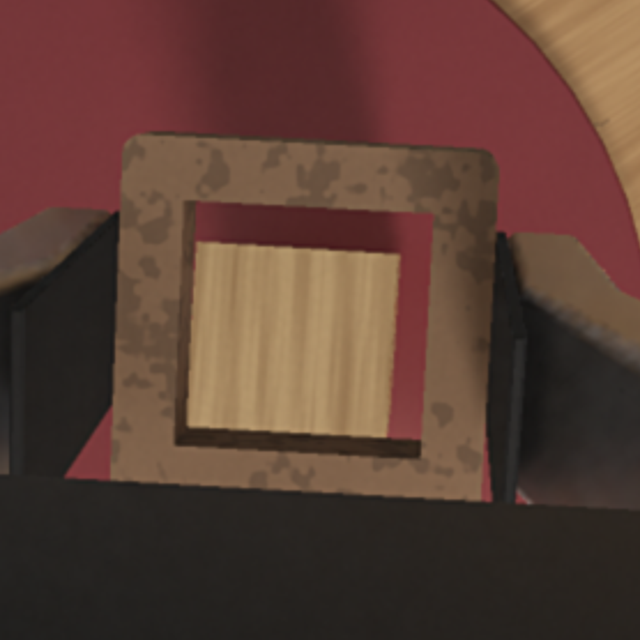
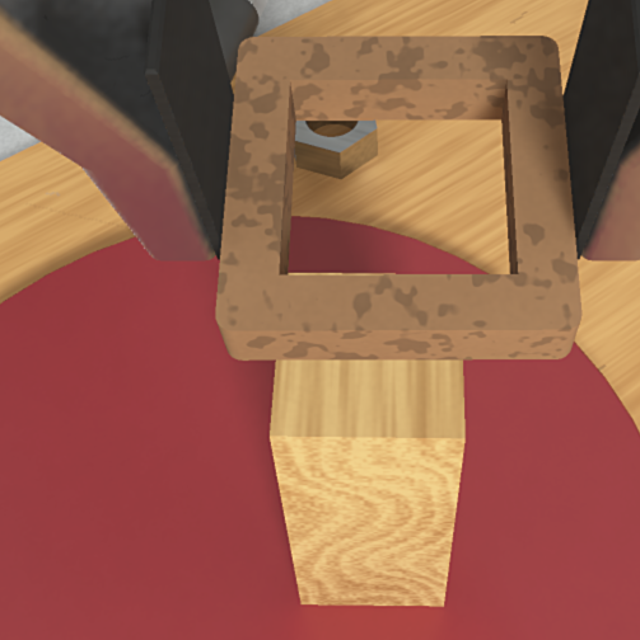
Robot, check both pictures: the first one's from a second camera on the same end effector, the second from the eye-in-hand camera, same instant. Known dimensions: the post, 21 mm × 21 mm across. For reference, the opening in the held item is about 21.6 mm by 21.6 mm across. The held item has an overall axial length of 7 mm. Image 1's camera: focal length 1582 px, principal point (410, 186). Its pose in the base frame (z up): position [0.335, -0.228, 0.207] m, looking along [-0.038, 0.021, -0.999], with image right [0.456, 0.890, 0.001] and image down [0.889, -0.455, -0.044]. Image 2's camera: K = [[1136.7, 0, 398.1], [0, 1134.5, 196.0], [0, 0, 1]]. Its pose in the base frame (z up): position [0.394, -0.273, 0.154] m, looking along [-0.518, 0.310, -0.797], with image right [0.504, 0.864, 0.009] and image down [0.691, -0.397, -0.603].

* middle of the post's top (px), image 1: (290, 348)
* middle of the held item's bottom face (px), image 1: (309, 316)
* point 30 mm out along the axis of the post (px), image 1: (264, 369)
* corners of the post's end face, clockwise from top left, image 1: (197, 242), (397, 254), (384, 456), (183, 443)
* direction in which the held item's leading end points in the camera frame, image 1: [0.02, -0.08, 1.00]
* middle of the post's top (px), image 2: (369, 351)
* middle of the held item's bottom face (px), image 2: (398, 209)
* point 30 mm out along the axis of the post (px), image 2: (366, 190)
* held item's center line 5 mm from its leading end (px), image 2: (398, 184)
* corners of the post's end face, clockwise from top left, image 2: (283, 272), (460, 274), (465, 438), (269, 436)
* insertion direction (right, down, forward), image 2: [-0.01, 0.60, 0.80]
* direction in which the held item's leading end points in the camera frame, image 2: [0.01, 0.50, 0.87]
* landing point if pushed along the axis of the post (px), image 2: (397, 318)
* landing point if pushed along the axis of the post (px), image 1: (322, 308)
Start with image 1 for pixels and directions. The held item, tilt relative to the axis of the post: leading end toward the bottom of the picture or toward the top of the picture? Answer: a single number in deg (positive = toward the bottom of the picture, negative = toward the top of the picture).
-7.2
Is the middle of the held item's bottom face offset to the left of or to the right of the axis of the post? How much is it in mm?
right, 3.3 mm
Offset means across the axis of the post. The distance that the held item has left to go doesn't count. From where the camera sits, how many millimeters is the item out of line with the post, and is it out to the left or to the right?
3.3 mm, to the right
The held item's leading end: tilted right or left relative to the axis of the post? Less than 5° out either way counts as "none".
none
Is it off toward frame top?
Yes
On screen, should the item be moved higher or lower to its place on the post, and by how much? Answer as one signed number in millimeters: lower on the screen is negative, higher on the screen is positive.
-4.2 mm
